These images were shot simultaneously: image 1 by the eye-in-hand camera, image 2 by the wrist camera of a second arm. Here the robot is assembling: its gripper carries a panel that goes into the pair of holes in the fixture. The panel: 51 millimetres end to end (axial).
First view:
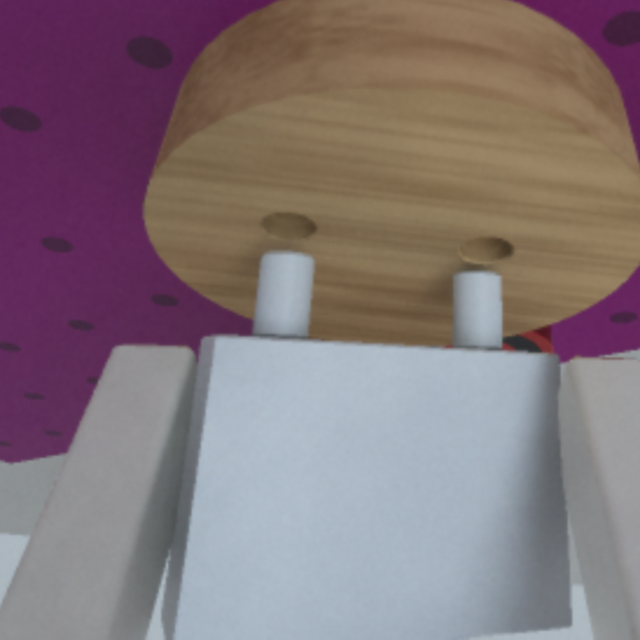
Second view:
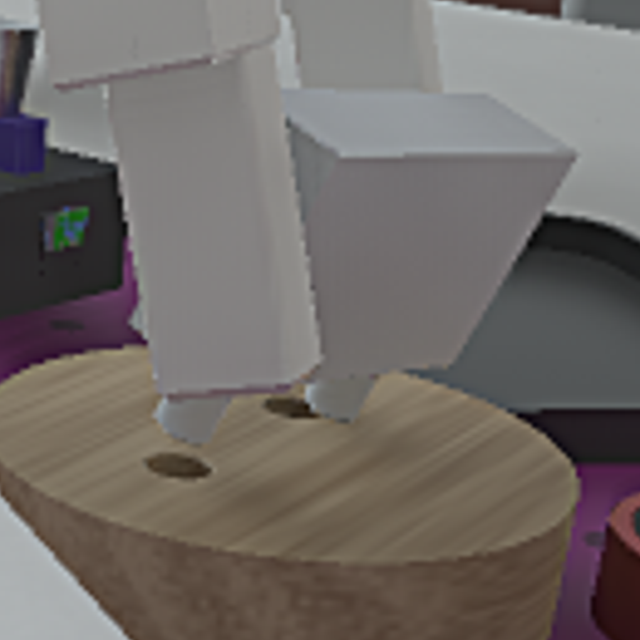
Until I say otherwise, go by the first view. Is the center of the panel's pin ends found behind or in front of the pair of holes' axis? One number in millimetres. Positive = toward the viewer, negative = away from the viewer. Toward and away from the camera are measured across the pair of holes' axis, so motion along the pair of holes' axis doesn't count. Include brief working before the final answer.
The first view: leading end at [387, 264], pair of holes at [389, 239]
The second view: leading end at [257, 418], pair of holes at [239, 435]
Let g be the gap along the axis, d the offset away from the first view's camera, and s the offset to the right in the first view
s ≈ -0.2 mm
In the first view it looks 4.2 mm out along the axis: 0.87 g + 0.49 d = 4.2
In the second view it looks 2.4 mm across the axis (right is positive): 0.95 d + 0.3 s = 2.4
Solving: g = 3.4 mm, d = 2.6 mm
=> -2.6

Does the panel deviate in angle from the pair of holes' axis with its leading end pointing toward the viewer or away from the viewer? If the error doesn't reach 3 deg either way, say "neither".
Toward

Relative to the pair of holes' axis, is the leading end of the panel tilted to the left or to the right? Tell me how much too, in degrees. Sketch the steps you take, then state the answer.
Leading end at [387, 264]
50 mm back along its center line: [370, 613]
If it were straight, that would be at [372, 630]
The difference has a component of 2.9 px to the left
At about 7.32 px/mm, that's 2.9 / 7.32 = 0.4 mm
Its tail end leans asin(0.4 / 50) = 0° that way
=> 0 deg

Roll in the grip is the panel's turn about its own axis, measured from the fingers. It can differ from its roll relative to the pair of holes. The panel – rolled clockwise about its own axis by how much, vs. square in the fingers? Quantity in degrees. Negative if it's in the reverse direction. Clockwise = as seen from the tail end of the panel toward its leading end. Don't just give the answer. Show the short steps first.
Across its leading end, its midline runs from [263, 252] to [497, 275]
Square in the fingers, that would run from [262, 258] to [511, 270]
So it's rolled about 20° clockwise
=> 20

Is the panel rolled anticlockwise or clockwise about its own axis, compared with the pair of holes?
Clockwise

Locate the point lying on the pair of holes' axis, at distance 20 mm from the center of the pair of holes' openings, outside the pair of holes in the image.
[384, 353]

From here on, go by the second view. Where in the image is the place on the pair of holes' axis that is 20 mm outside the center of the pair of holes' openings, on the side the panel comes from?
[255, 311]

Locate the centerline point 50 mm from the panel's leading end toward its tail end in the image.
[415, 129]

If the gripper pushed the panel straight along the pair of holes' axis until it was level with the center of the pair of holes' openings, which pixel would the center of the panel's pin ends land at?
[254, 439]

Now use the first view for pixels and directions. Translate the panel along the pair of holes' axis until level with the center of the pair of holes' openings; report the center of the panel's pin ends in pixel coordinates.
[388, 246]

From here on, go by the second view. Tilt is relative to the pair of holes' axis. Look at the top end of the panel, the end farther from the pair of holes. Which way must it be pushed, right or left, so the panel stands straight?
Left

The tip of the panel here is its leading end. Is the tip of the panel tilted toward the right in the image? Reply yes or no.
no
